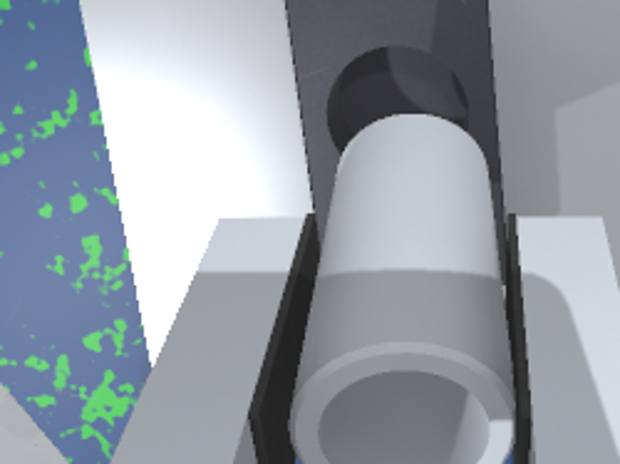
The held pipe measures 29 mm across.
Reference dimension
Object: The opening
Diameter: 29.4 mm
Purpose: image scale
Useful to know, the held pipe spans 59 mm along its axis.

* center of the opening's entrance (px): x=398, y=116
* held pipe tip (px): x=413, y=180
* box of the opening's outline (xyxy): [326, 45, 469, 183]
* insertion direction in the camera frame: [0.00, -0.24, 0.97]
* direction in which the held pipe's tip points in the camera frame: [-0.05, -0.44, 0.90]
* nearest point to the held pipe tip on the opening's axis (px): x=391, y=135
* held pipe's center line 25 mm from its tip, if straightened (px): x=402, y=234
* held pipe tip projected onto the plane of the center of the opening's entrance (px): x=417, y=157

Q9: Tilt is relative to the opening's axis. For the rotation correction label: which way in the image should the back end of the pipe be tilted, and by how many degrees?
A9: Left, 6°

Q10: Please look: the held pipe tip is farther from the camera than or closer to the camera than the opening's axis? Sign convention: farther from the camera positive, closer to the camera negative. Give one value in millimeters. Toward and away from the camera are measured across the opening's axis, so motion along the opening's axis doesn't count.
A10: +7.7

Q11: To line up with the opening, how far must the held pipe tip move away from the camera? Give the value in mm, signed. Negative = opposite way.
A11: -7.7

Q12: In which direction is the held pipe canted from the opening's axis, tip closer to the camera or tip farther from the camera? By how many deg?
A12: 11° closer
